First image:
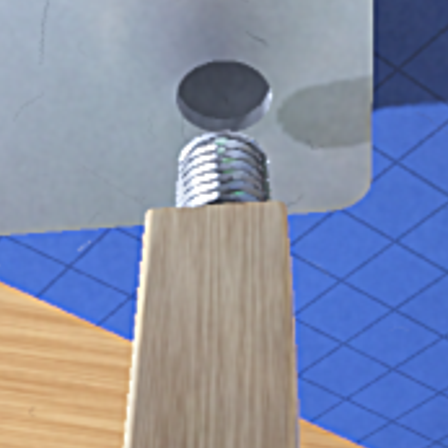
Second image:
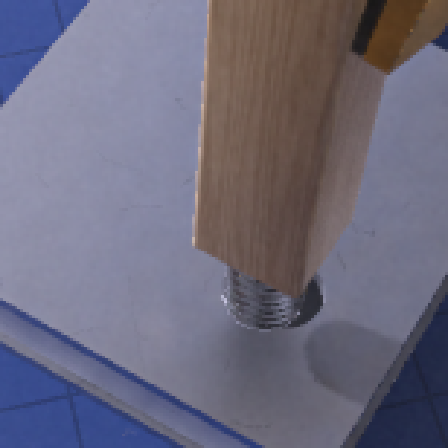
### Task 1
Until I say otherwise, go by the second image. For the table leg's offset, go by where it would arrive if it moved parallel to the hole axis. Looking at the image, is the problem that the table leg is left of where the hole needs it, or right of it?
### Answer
It's left of it.
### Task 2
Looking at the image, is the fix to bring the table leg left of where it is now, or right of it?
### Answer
The fix is to bring it right.
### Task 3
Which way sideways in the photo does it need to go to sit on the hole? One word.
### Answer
right
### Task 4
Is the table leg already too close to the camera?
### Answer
Yes
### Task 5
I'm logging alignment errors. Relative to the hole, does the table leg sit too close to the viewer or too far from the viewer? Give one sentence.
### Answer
It sits too close to the viewer.
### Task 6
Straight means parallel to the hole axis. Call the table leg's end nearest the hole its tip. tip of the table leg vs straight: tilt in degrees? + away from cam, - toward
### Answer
-4.3°
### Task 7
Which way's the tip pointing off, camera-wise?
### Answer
Toward the camera.
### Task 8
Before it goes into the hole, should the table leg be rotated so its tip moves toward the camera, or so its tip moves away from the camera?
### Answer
It should be rotated so its tip moves away from the camera.
